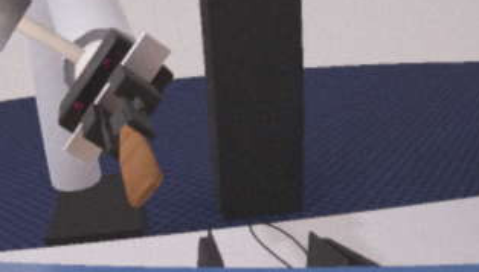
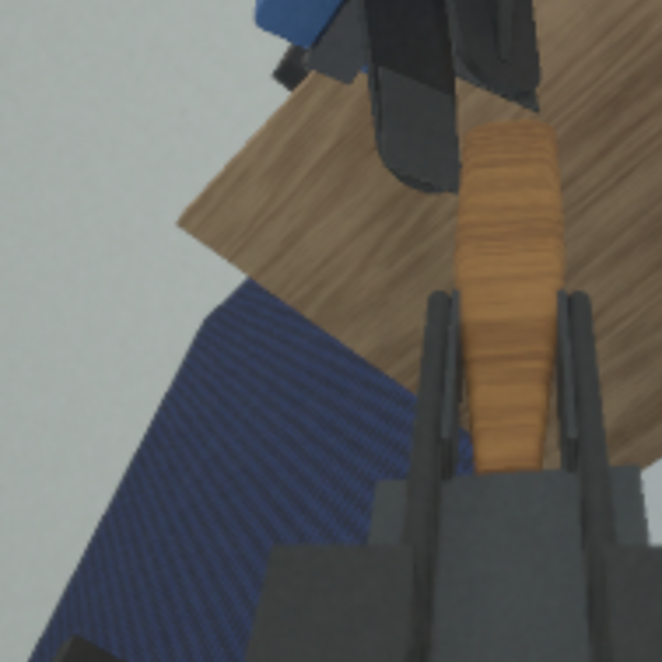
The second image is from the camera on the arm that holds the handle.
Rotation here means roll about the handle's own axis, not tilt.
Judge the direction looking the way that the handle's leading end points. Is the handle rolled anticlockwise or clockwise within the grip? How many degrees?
Anticlockwise, 5°

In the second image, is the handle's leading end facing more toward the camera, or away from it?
Away

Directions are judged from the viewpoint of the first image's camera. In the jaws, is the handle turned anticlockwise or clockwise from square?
Clockwise
